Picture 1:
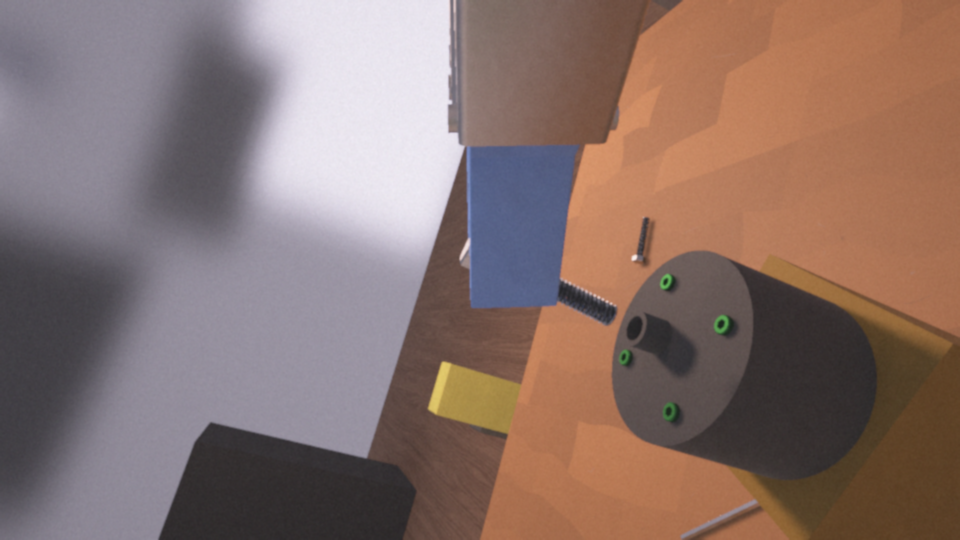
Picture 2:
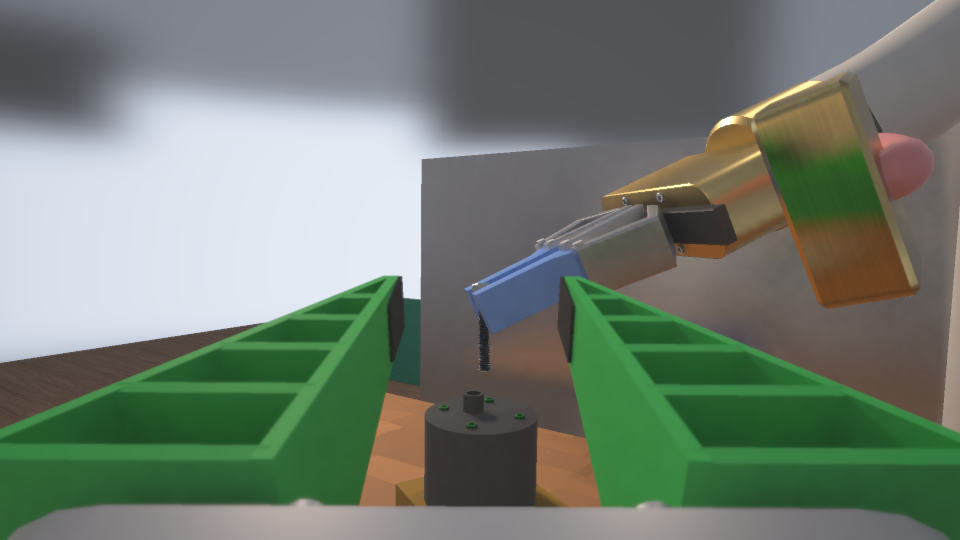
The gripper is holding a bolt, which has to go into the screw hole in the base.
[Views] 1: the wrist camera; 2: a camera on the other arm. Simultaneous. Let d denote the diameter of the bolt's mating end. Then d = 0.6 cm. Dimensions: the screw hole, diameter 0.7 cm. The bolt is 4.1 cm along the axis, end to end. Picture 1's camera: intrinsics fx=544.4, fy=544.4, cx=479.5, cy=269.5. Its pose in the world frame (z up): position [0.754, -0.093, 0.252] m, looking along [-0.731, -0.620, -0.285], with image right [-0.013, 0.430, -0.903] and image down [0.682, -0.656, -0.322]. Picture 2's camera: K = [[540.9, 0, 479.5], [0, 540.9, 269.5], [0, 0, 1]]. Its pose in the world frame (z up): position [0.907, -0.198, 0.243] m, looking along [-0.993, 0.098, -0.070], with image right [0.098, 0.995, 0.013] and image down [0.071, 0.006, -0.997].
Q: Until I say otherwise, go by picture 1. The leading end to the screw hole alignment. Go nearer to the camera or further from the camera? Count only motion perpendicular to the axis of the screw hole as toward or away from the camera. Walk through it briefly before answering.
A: Picture 1: leading end at [611, 316], screw hole at [634, 328]
Picture 2: leading end at [484, 371], screw hole at [473, 393]
Let g be the gap along the axis, d the offset away from picture 1's camera, and s the offset downward in picture 1
s ≈ -1.0 mm
In picture 1 it looks 6.1 mm out along the axis: 0.83 g + 0.55 d = 6.1
In picture 2 it looks 5.1 mm across the axis (right is positive): -0.71 d - 0.7 s = 5.1
Solving: g = 11.5 mm, d = -6.2 mm
So: further
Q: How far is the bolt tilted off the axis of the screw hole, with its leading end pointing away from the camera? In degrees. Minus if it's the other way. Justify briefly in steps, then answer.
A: If it were straight, the bolt would be seen about 59° from end-on
It's seen about 68° from end-on
Its back end leans 68 - 59 = 9° further from the camera, so its leading end points nearer to the camera
So: -9
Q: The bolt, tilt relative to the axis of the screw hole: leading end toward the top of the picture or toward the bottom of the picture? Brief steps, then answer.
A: Leading end at [611, 316]
30 mm back along its center line: [506, 263]
If it were straight, that would be at [505, 278]
The difference has a component of 14.3 px toward the top of the picture
At about 4.16 px/mm, that's 14.3 / 4.16 = 3.4 mm
Its back end leans asin(3.4 / 30) = 7° that way, so its leading end points toward the bottom of the picture
So: down
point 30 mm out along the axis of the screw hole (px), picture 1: [537, 293]
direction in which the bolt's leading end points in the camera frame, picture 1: [0.89, 0.44, 0.13]
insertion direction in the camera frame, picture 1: [0.90, 0.32, 0.29]
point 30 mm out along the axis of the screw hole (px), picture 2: [474, 330]
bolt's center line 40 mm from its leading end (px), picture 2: [483, 285]
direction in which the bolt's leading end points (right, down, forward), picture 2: [0.02, 0.99, -0.12]
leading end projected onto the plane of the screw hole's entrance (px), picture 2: [484, 395]
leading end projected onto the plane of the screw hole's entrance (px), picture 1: [648, 329]
